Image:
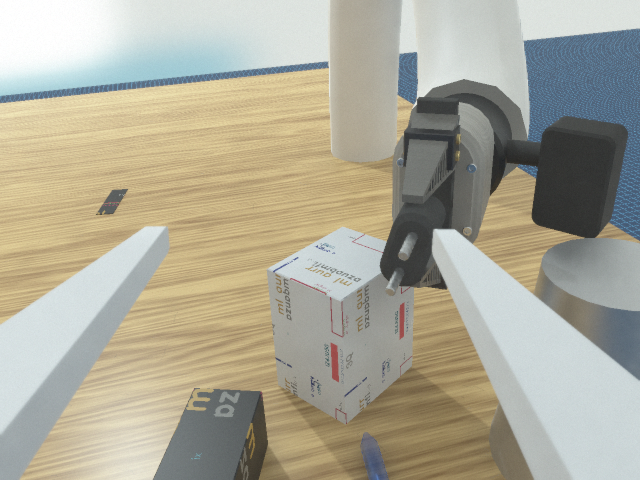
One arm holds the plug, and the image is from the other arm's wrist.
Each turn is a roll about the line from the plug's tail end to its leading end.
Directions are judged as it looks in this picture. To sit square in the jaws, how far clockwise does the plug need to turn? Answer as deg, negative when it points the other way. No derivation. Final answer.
-17
